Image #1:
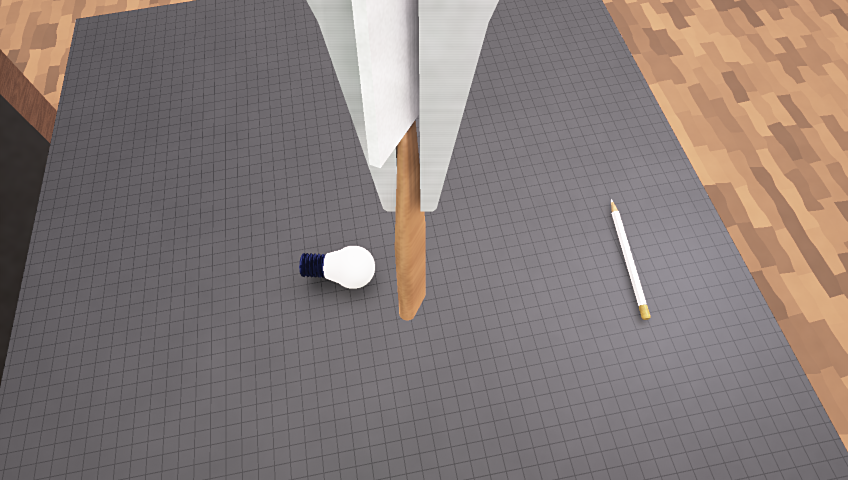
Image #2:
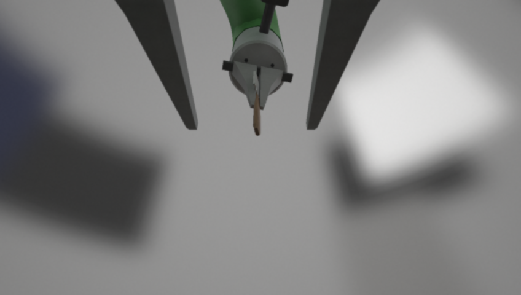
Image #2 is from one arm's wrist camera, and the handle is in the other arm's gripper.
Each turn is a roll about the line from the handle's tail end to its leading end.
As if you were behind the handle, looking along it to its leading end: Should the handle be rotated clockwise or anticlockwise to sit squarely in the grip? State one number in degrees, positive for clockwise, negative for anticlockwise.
-24
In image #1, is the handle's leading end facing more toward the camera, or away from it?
Away
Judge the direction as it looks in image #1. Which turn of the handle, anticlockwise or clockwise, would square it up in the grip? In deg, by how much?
Anticlockwise, 24°
